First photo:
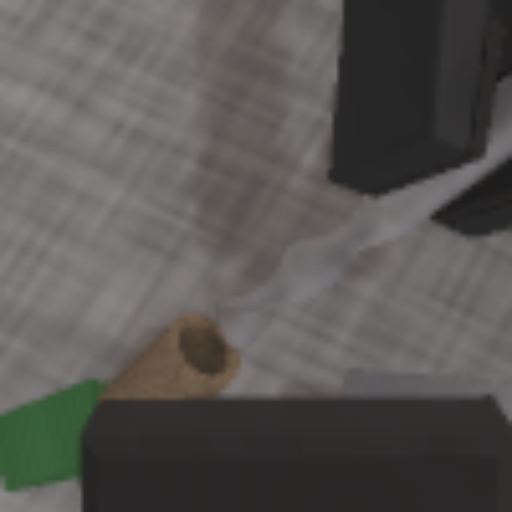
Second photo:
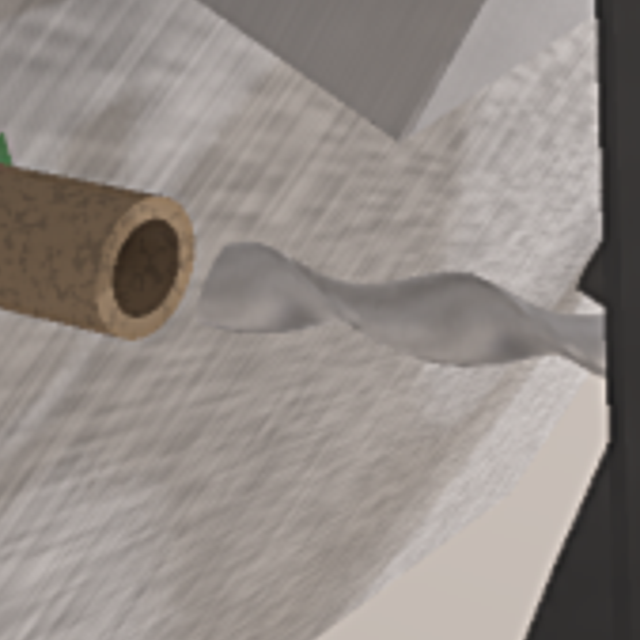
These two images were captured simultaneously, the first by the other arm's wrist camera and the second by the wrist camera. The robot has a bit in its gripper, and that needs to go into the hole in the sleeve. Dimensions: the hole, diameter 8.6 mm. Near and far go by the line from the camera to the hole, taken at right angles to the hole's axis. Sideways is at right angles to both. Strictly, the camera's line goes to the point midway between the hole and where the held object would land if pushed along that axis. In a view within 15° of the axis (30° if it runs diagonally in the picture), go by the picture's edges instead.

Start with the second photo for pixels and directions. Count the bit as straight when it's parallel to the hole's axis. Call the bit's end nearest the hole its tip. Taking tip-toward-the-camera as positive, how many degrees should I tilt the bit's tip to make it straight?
-8 degrees

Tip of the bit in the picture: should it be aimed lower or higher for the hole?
higher

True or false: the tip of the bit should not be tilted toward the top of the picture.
False

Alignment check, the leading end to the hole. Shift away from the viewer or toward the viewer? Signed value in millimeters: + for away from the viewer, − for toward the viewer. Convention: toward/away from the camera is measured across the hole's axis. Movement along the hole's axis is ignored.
0

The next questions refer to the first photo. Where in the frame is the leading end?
(229, 326)

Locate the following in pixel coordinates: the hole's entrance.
(203, 349)

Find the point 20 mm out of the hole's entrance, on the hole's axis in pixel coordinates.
(280, 275)

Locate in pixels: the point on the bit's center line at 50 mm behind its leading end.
(445, 164)

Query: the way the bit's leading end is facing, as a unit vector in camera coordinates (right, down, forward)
[-0.51, 0.35, 0.78]

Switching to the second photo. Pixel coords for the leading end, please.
(215, 282)

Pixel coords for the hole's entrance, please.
(147, 267)

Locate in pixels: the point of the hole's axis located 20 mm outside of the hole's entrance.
(336, 309)

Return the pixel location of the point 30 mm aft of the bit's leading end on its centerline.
(543, 331)

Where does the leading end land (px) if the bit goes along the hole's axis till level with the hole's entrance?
(150, 267)

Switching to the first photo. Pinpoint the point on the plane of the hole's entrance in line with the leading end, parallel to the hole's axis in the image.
(202, 351)
